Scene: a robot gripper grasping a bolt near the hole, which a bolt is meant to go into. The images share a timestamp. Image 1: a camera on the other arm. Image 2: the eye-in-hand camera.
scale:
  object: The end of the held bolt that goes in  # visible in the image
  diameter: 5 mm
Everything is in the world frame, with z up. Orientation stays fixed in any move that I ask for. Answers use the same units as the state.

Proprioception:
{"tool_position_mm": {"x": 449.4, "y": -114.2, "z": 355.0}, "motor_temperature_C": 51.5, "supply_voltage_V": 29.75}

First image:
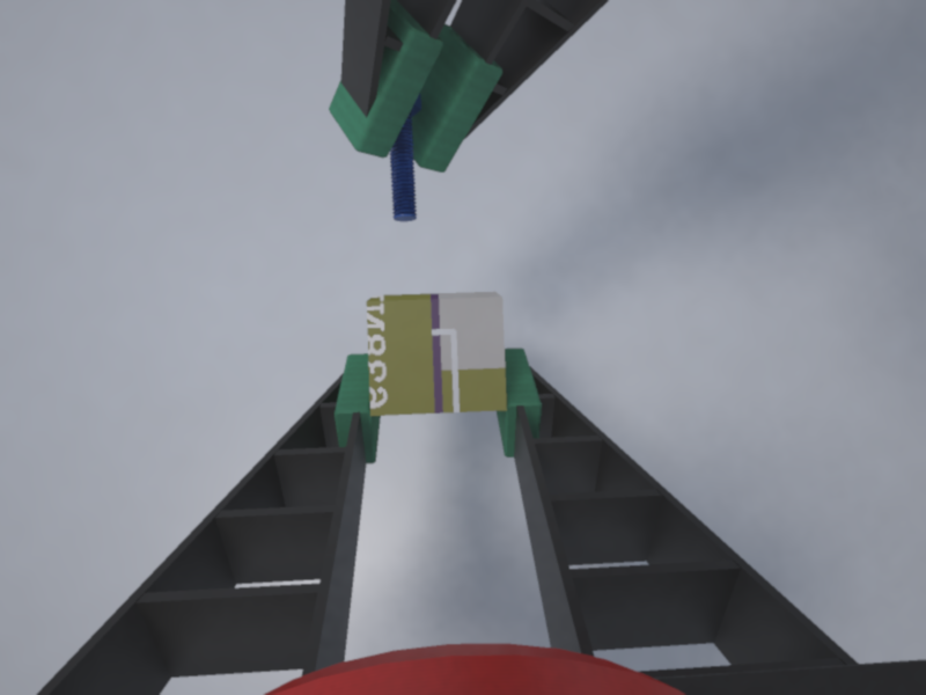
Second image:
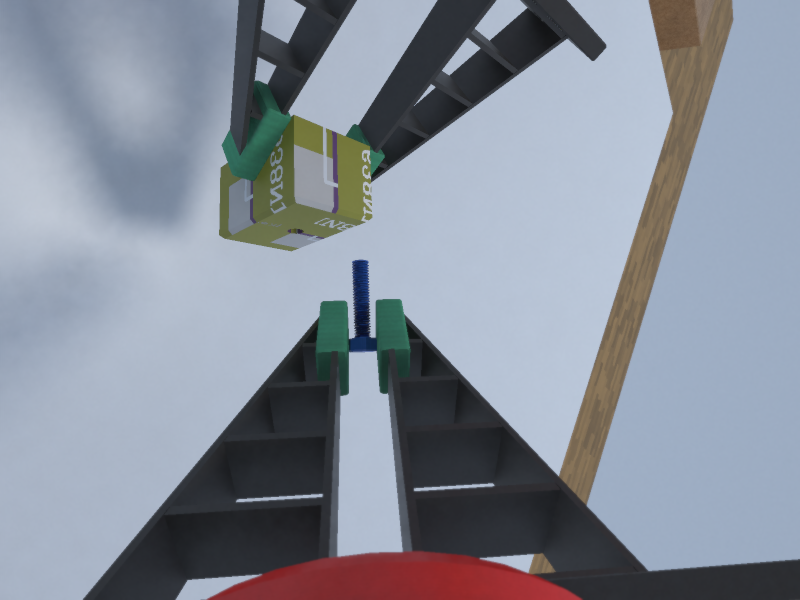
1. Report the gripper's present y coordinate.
-114.2

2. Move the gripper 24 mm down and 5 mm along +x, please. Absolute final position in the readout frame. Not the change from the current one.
{"x": 454.4, "y": -114.2, "z": 331.0}
